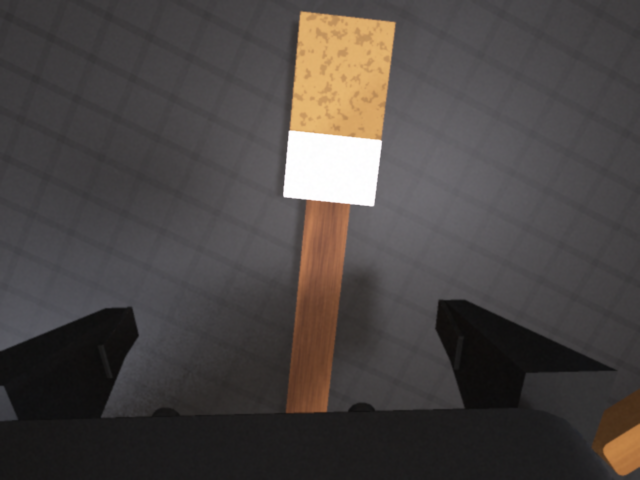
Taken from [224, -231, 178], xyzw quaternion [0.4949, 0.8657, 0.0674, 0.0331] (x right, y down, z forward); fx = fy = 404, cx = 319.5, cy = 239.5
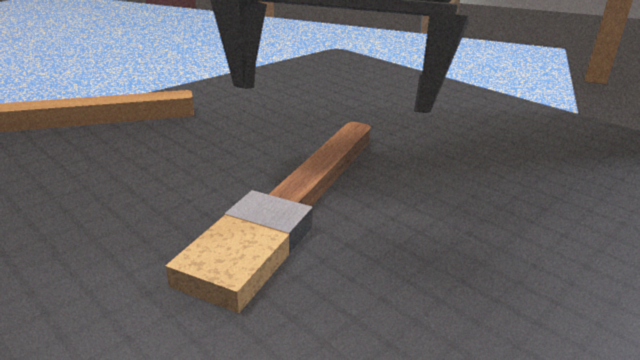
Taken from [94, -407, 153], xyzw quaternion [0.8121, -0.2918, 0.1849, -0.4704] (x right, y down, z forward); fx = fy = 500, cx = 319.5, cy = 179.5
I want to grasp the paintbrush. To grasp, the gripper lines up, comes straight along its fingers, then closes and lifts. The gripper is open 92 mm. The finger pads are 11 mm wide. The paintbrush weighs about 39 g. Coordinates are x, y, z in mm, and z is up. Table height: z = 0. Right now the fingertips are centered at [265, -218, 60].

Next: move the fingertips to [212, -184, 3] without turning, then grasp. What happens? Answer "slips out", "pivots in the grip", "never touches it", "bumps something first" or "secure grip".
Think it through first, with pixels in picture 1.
Open fingertips: [317, 213] and [527, 209]
Their height above the table: 3 mm
Way in: a finger hits the paintbrush at [315, 234].
Answer: bumps something first

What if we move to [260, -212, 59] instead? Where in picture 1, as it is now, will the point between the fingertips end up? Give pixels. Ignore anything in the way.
[309, 311]

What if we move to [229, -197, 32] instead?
[389, 238]

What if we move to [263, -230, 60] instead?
[255, 293]

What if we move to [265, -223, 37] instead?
[276, 288]
